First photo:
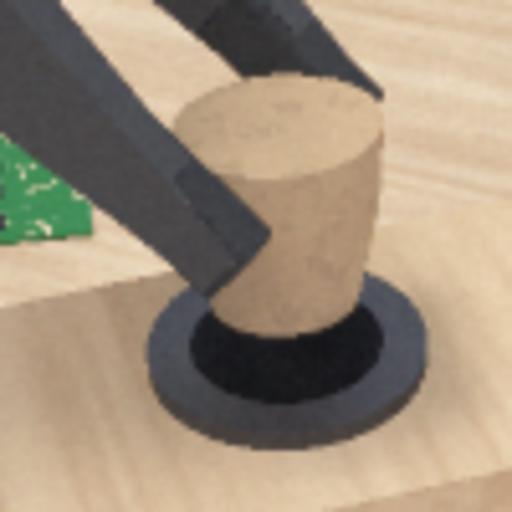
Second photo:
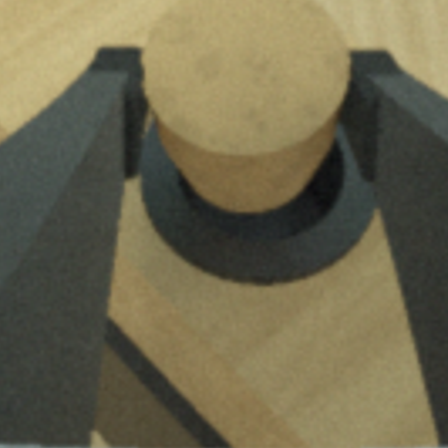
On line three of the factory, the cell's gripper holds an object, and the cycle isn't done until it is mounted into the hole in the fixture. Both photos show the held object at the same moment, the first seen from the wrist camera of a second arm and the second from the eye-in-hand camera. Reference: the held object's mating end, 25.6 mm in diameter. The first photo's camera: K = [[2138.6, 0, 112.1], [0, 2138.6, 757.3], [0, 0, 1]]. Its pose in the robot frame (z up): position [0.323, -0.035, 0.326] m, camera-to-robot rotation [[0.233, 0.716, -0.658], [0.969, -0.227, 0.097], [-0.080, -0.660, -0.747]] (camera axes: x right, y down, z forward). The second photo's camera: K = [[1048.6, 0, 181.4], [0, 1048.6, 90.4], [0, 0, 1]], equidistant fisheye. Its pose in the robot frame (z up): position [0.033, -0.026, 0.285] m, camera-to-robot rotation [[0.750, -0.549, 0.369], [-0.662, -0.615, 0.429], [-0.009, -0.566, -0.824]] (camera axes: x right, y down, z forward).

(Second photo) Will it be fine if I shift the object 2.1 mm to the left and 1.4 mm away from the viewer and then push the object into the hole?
Not yet. That move goes the wrong way. Tilt the object's tail end 3° to the right and 4° away from the viewer, pivoting on its lower end. Move the object 2.1 mm to the right and 1.4 mm away from the viewer. Then guide it straight in.
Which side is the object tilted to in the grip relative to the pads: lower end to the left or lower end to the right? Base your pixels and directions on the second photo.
Right
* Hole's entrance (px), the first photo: x=286, y=342
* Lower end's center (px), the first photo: x=284, y=294
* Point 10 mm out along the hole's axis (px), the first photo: x=284, y=281
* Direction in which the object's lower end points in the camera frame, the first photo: [0.10, 0.72, 0.69]
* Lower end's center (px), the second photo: x=248, y=152
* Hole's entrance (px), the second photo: x=261, y=165
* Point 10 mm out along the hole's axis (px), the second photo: x=265, y=131
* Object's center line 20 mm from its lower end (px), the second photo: x=245, y=81
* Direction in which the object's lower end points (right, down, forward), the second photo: [0.07, 0.52, 0.85]
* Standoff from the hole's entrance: 6.0 mm
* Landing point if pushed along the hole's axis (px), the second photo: x=247, y=172
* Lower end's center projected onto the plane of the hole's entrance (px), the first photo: x=285, y=330
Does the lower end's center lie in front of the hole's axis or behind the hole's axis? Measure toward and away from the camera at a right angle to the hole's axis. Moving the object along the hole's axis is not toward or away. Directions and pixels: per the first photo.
Behind
